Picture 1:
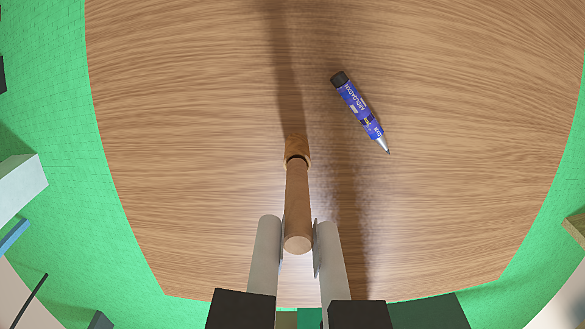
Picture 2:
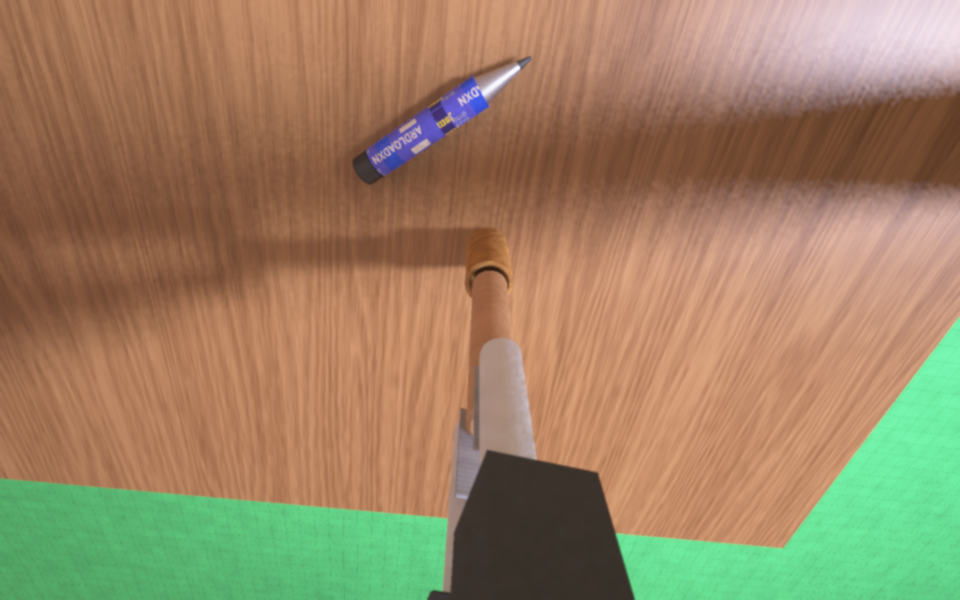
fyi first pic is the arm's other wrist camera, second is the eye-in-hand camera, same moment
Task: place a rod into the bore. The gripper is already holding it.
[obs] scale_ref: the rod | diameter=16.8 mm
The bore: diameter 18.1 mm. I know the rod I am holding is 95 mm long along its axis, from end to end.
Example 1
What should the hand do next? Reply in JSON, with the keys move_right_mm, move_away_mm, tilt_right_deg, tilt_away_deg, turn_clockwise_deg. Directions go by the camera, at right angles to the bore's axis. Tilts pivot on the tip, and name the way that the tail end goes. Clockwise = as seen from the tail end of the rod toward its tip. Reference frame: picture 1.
{"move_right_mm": 0.4, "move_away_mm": -0.4, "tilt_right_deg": 0, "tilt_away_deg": 0, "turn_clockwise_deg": 0}
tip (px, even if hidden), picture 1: (296, 166)
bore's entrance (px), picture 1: (297, 164)
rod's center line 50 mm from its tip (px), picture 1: (297, 198)
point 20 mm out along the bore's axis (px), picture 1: (297, 176)
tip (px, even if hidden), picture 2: (489, 285)
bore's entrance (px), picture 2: (488, 283)
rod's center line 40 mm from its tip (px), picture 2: (491, 328)
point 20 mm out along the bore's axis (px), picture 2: (489, 302)
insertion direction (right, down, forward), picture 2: [0.00, -0.47, 0.88]
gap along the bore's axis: 1.2 mm
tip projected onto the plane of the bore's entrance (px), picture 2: (489, 284)
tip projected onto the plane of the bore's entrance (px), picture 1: (296, 165)

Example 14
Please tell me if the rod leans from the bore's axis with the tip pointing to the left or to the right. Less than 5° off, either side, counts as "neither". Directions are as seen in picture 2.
neither
